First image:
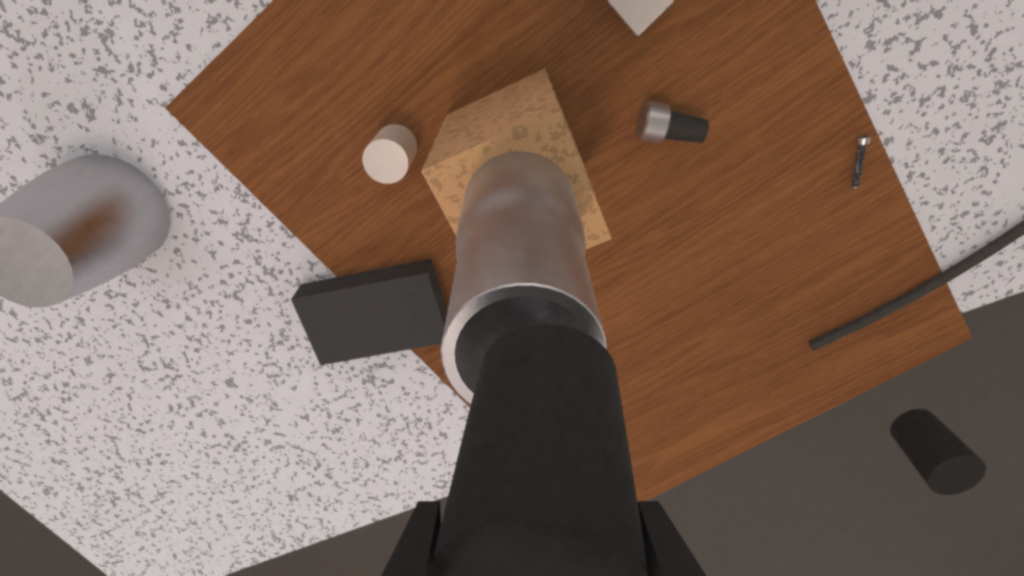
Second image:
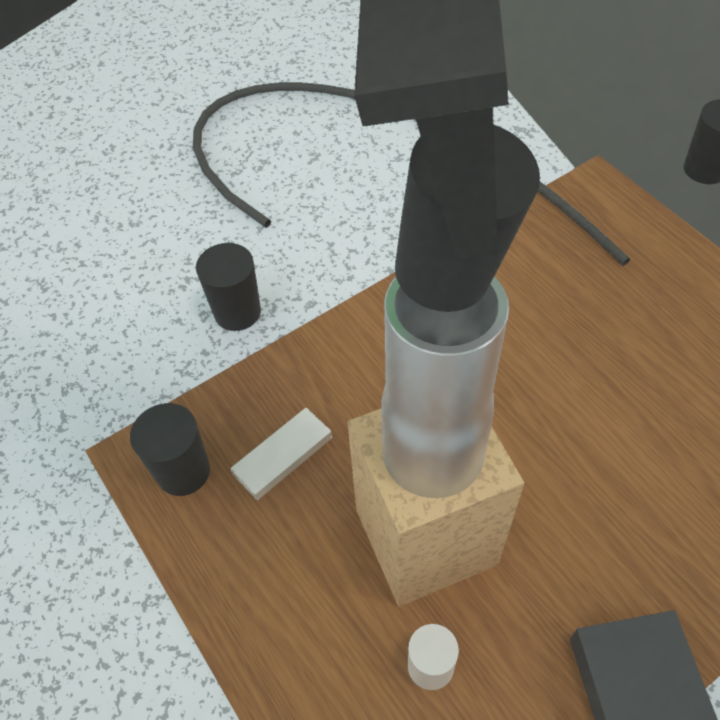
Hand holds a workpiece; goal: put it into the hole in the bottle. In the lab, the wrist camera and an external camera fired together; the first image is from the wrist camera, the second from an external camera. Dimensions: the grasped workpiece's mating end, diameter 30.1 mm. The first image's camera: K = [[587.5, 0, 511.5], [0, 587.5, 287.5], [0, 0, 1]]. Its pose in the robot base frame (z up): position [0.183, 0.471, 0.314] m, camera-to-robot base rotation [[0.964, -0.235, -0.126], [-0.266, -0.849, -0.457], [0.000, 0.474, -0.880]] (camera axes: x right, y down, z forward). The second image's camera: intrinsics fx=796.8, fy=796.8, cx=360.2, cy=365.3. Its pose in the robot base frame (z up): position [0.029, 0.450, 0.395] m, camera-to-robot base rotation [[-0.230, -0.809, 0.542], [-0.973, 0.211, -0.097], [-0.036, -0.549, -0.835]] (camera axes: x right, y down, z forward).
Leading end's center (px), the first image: (547, 376)
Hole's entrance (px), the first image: (523, 356)
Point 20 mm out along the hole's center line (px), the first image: (525, 417)
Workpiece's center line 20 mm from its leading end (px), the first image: (544, 456)
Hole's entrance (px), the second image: (446, 303)
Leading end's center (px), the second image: (442, 270)
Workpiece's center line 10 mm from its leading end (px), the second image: (449, 250)
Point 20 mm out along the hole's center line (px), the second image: (450, 258)
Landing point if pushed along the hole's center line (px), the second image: (441, 290)
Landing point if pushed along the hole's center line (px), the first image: (545, 351)

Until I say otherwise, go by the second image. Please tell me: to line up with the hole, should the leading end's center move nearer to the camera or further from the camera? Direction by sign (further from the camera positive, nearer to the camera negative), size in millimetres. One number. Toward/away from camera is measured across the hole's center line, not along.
-4.6

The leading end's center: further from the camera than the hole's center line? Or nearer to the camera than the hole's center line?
Further

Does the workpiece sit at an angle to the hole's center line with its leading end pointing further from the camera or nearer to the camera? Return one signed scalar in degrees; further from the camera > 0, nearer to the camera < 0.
4

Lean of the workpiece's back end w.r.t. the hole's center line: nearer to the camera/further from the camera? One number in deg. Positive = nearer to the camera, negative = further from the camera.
4

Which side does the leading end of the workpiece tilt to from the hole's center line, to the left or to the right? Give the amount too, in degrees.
8 degrees left

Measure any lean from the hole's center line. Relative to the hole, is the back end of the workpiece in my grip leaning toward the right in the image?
Yes

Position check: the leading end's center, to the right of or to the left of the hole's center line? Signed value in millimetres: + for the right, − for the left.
-1.9

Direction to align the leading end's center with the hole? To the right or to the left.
Right
